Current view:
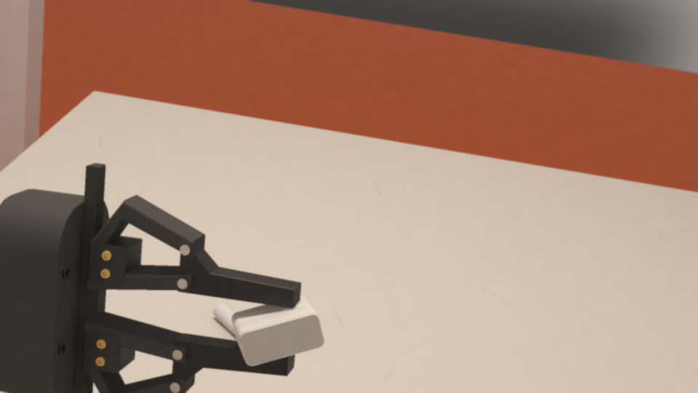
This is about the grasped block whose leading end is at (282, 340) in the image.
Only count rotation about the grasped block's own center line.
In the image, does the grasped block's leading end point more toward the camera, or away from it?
toward

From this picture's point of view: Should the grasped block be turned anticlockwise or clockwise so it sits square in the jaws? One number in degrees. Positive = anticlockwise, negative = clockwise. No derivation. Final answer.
-18

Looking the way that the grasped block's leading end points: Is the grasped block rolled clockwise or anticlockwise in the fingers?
clockwise

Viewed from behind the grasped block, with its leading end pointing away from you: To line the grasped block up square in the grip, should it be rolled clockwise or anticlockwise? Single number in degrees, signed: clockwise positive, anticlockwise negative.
-18

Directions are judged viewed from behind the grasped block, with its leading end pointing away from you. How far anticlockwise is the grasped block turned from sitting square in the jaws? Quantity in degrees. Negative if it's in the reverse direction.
-18
